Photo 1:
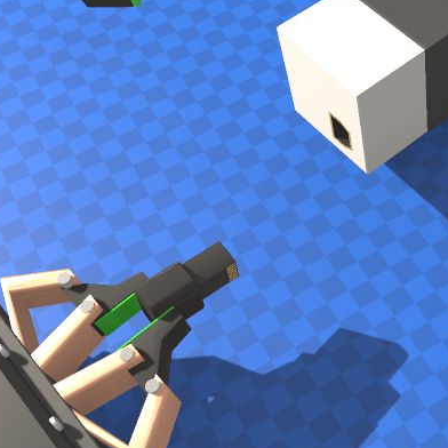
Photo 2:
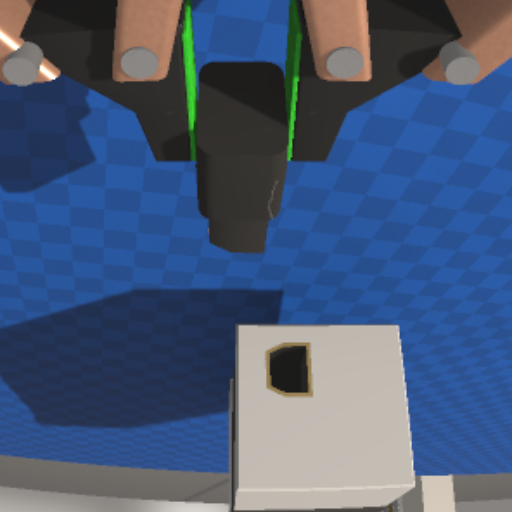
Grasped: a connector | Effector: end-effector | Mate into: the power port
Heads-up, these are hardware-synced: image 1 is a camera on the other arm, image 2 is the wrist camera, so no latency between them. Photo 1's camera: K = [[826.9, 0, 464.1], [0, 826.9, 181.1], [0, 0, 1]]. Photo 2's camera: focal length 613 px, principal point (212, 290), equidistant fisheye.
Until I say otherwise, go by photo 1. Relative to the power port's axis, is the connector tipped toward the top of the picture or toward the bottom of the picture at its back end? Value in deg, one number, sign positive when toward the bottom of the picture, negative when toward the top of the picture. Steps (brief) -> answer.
Tip at (229, 260)
30 mm back along its center line: (155, 307)
If it were straight, that would be at (158, 312)
The difference has a component of 5.4 px toward the top of the picture
At about 2.89 px/mm, that's 5.4 / 2.89 = 1.9 mm
Its back end leans asin(1.9 / 30) = 4° that way, so its tip points toward the bottom of the picture
Answer: -4
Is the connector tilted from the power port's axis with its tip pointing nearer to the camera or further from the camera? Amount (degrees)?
4° further
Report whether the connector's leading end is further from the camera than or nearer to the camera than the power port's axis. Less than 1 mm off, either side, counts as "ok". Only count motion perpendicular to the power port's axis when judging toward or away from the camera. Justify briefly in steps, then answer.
Photo 1: tip at (229, 260), power port at (340, 133)
Photo 2: tip at (236, 221), power port at (288, 369)
Let g be the gap along the axis, d the offset away from photo 1's camera, and s the offset downward in photo 1
s ≈ 14.8 mm
In photo 1 it looks 59.6 mm out along the axis: 0.94 g + 0.34 d - 0.01 s = 59.6
In photo 2 it looks 24.3 mm out along the axis: 0.38 g + 0.88 d + 0.29 s = 24.3
Solving: g = 65.6 mm, d = -5.6 mm
Answer: Nearer
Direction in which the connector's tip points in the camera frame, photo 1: [0.72, -0.50, 0.49]
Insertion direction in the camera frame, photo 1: [0.71, -0.56, 0.42]
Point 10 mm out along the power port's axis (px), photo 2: (292, 355)
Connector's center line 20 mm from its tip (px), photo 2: (239, 158)
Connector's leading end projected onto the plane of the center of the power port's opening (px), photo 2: (233, 358)
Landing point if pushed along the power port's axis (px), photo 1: (367, 160)
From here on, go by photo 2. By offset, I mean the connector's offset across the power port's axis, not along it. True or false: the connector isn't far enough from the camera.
False
